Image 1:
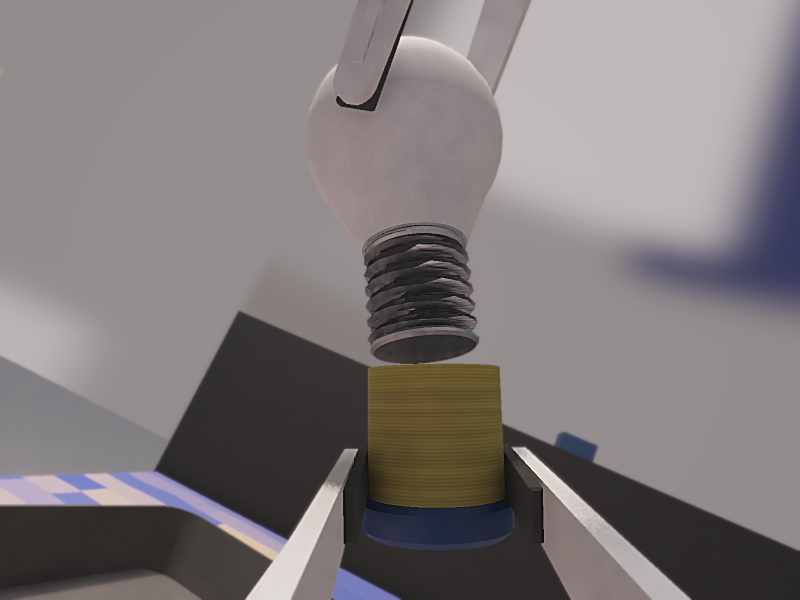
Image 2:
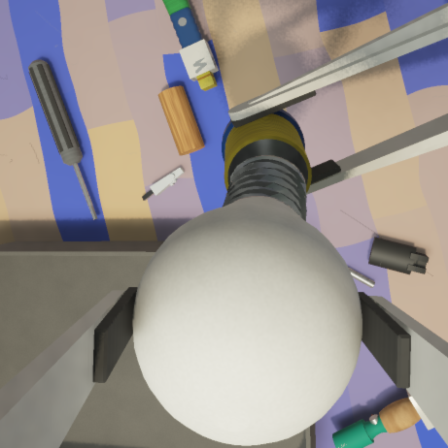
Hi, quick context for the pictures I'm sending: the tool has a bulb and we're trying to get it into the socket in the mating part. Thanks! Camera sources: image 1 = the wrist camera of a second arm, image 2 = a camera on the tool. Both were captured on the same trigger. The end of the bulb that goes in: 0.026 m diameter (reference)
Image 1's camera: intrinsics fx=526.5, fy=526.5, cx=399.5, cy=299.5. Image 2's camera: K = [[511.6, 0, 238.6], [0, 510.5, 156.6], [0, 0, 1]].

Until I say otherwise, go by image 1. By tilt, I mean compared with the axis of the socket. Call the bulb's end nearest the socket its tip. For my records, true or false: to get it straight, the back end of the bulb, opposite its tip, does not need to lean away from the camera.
True
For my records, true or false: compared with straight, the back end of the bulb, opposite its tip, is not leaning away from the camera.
False
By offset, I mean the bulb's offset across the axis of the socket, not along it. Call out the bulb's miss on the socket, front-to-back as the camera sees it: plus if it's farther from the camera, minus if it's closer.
+0.8 mm
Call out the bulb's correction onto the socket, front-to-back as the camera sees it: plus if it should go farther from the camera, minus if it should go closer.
-0.8 mm
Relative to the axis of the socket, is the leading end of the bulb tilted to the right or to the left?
Right
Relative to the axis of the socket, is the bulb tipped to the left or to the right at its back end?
Left
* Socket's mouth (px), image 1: [433, 368]
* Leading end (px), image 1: [424, 350]
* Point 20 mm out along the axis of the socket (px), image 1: [431, 281]
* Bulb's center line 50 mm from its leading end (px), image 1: [406, 167]
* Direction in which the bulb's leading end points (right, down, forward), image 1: [0.08, 0.93, -0.36]
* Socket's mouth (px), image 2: [267, 177]
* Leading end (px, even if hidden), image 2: [268, 187]
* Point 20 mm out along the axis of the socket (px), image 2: [272, 203]
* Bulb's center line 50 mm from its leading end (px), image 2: [250, 294]
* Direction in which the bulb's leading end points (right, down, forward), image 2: [0.14, -0.47, 0.87]
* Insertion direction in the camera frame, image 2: [-0.01, -0.35, 0.93]
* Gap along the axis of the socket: 4.1 mm
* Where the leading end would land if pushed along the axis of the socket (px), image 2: [267, 182]
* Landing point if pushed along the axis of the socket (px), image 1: [425, 368]
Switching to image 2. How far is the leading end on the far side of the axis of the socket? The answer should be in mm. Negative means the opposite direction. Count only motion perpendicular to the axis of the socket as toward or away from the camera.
1.9
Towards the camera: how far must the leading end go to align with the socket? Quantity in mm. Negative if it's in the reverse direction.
1.9
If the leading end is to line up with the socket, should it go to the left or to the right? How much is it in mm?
Right, 0.5 mm
